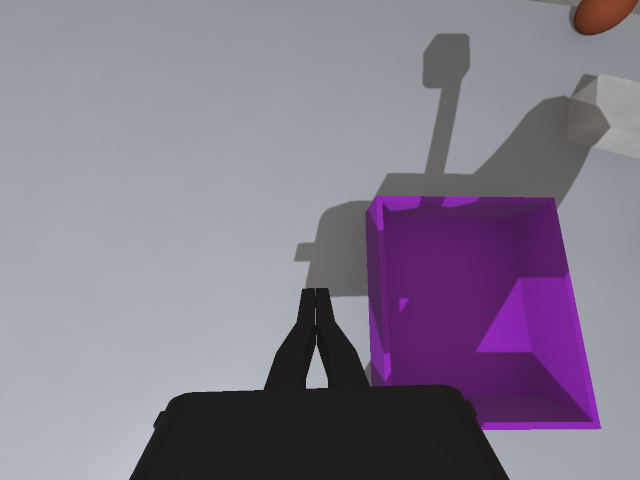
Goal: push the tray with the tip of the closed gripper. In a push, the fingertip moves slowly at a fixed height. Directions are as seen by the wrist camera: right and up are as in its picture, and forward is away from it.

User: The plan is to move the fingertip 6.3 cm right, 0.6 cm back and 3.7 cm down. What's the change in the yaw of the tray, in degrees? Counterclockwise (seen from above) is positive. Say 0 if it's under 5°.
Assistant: 16

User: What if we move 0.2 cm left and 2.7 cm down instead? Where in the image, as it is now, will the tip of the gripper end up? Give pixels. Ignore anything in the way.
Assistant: (312, 339)

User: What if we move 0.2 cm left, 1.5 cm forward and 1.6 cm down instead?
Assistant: (313, 316)

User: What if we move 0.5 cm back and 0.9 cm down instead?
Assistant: (315, 315)

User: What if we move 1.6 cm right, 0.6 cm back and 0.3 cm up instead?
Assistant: (339, 297)
